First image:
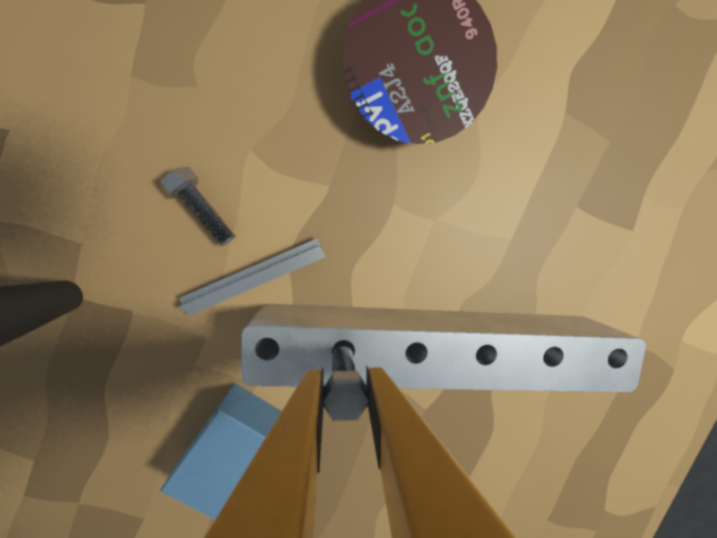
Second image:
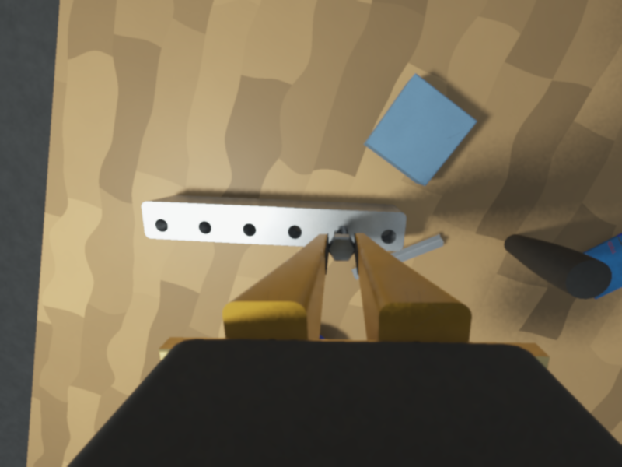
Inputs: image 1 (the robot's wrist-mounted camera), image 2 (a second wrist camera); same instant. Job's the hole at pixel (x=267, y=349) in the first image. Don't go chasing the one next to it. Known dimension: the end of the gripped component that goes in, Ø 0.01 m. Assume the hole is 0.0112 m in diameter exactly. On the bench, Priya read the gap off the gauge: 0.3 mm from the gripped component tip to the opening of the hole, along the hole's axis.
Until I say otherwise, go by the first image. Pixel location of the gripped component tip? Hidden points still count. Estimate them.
[342, 355]
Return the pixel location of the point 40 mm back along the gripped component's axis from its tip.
[345, 399]
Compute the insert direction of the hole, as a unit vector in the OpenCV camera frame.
[-0.09, -0.16, 0.98]
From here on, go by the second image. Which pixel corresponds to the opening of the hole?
[388, 236]
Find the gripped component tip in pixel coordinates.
[341, 231]
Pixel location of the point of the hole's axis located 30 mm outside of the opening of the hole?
[396, 249]
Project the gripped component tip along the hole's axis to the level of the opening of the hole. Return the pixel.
[341, 231]
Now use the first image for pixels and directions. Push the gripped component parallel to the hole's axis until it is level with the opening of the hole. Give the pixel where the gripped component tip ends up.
[342, 355]
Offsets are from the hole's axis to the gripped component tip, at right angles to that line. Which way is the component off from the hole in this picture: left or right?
right
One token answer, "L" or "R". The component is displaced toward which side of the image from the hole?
R
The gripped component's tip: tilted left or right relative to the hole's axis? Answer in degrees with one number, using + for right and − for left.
0.0
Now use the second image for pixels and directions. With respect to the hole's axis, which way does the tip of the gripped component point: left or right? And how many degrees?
right, 0.8°
